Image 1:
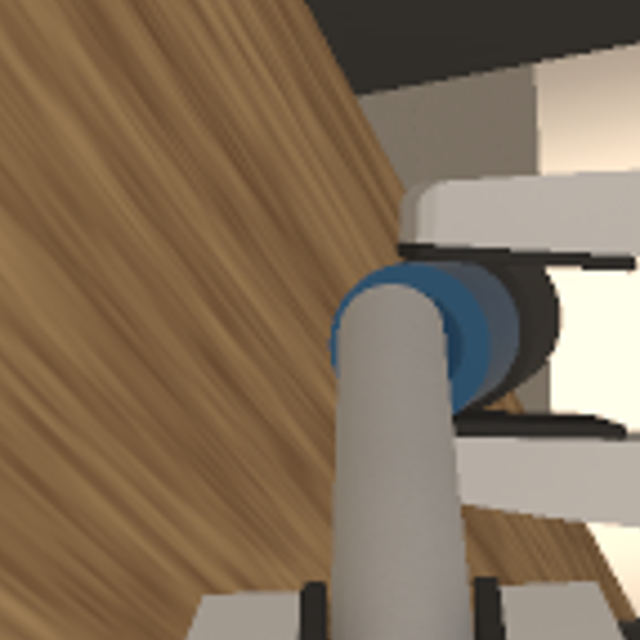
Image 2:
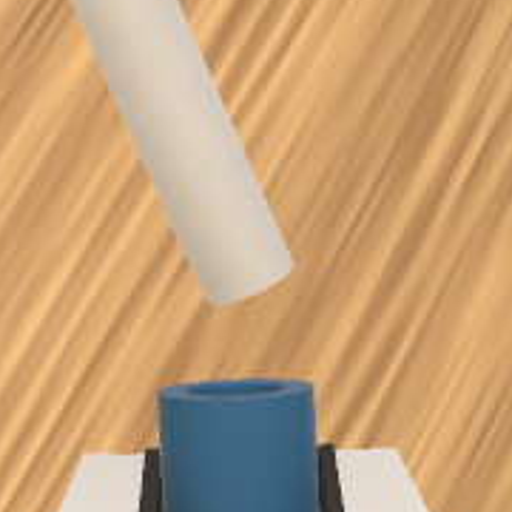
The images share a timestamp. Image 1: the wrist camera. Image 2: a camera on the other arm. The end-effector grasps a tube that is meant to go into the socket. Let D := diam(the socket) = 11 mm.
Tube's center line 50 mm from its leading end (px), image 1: (401, 618)
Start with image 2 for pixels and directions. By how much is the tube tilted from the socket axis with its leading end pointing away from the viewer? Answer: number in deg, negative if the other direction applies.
14.1
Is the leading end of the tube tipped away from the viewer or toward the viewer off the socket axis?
Away
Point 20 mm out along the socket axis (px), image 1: (368, 360)
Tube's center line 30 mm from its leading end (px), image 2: (139, 35)
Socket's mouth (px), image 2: (235, 388)
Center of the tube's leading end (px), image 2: (250, 282)
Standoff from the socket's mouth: 12 mm
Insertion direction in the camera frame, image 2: [0.04, 0.99, -0.13]
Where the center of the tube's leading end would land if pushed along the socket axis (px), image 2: (255, 388)
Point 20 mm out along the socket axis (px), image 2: (227, 211)
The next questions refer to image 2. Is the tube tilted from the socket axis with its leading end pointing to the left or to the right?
Right
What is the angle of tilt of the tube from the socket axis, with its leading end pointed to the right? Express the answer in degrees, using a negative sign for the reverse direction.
21.2
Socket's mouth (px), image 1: (409, 345)
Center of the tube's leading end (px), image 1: (391, 332)
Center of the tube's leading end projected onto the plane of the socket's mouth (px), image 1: (414, 325)
